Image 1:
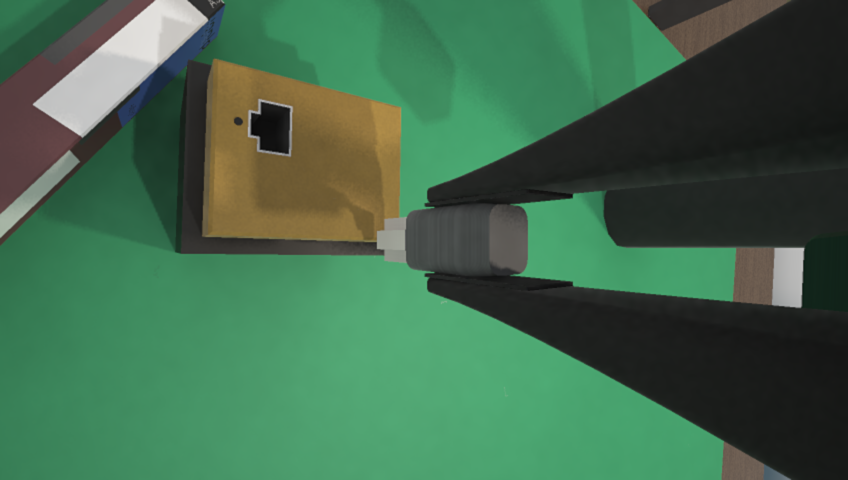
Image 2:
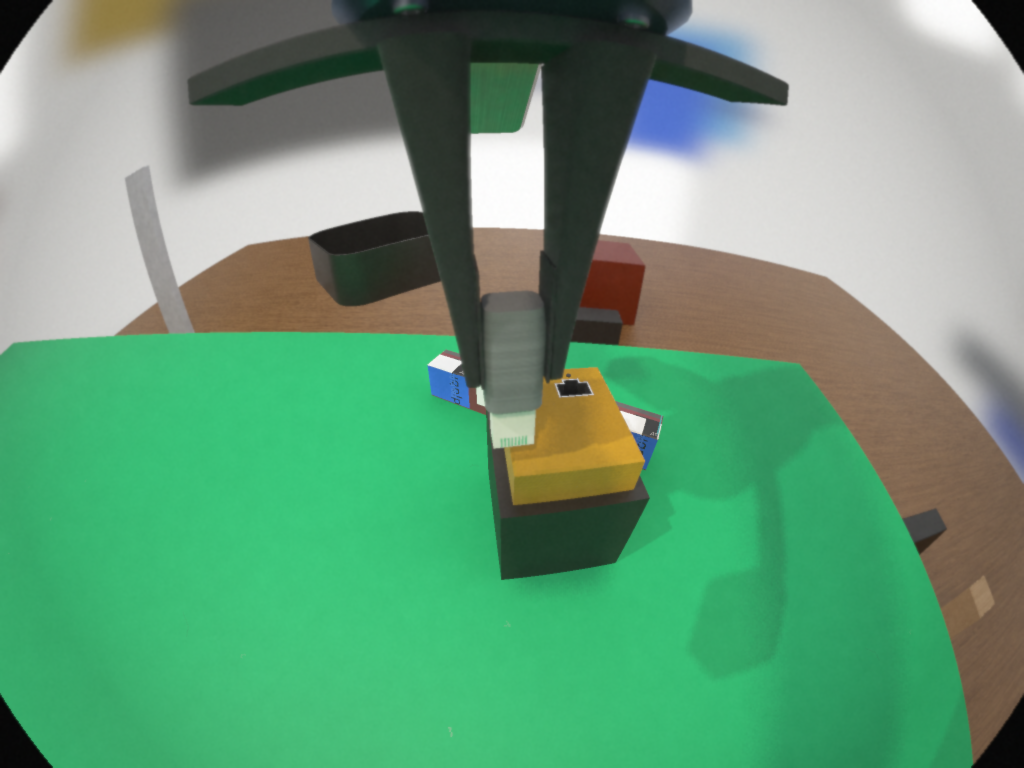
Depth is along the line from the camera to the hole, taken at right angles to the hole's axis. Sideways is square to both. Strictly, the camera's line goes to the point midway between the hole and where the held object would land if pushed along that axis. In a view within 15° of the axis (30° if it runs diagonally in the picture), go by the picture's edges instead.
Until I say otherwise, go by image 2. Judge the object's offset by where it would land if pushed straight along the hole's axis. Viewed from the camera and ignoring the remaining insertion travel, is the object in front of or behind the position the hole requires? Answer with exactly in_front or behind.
in_front
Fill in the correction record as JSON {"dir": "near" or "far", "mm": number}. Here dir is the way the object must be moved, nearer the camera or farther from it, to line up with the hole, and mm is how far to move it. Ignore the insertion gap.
{"dir": "far", "mm": 37.4}
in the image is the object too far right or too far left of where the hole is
too far left
